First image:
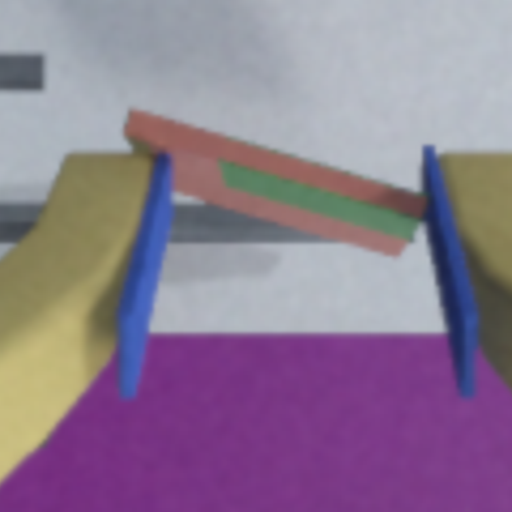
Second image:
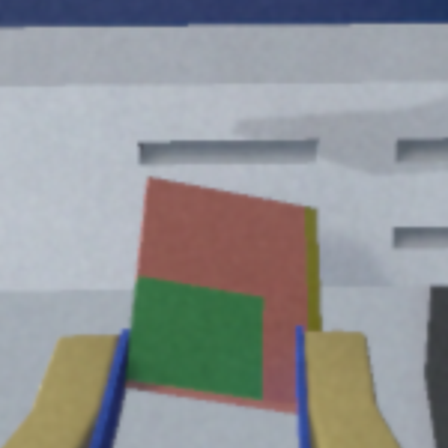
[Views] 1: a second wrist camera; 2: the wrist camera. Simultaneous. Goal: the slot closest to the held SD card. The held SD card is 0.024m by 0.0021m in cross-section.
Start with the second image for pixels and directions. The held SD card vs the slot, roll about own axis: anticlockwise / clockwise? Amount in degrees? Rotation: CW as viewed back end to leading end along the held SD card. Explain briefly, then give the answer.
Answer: Across its leading end, its midline runs from (146, 180) to (315, 211)
Matched to the slot, that would run from (144, 197) to (318, 195)
So it's rolled about 17° clockwise
=> Clockwise, 17 degrees
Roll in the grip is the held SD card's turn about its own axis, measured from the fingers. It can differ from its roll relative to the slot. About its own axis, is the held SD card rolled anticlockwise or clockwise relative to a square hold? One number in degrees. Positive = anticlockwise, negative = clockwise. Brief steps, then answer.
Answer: Across its leading end, its midline runs from (146, 180) to (315, 211)
Square in the fingers, that would run from (144, 197) to (318, 195)
So it's rolled about 16° clockwise
=> -16
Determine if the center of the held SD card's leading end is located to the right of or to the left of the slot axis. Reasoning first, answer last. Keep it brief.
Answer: Leading end at (232, 196), slot at (228, 152)
Gap along the axis ≈ 8.0 mm
Pushed straight in, it lands at (233, 166)
Its miss has a component of 5.7 px to the right
Scale that way ≈ 6.96 px/mm
Offset = 5.7 / 6.96 = 0.8 mm
=> Right
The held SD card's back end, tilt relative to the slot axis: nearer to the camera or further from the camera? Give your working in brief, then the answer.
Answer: Leading end at (232, 196)
30 mm back along its center line: (226, 384)
If it were straight, that would be at (224, 337)
The difference has a component of 53.3 px further from the camera
At about 6.81 px/mm, that's 53.3 / 6.81 = 7.8 mm
Its back end leans asin(7.8 / 30) = 15° that way, so its leading end points nearer to the camera
=> Further
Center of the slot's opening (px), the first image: (286, 223)
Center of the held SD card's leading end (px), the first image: (278, 212)
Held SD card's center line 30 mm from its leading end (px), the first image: (275, 167)
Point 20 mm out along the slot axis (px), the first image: (284, 259)
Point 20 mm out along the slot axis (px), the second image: (223, 231)
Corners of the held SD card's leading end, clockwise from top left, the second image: (148, 175), (317, 207), (312, 216), (145, 185)
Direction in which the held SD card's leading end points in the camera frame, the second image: [-0.02, -0.64, 0.77]
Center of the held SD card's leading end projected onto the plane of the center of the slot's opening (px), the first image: (279, 199)
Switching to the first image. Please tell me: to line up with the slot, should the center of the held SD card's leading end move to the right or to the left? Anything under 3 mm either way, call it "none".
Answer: none
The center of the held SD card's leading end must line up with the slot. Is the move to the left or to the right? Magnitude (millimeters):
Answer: Right, 0.6 mm
